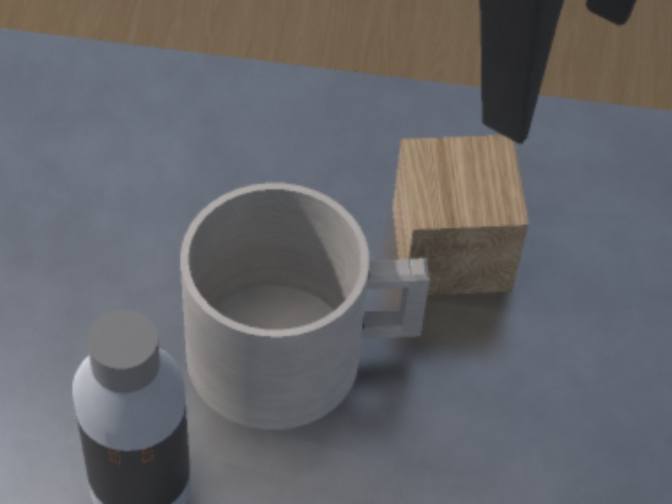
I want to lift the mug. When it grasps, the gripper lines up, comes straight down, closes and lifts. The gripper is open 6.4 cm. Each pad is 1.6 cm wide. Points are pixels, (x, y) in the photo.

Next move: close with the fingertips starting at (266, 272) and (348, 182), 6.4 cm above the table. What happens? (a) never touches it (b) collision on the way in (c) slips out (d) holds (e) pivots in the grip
d
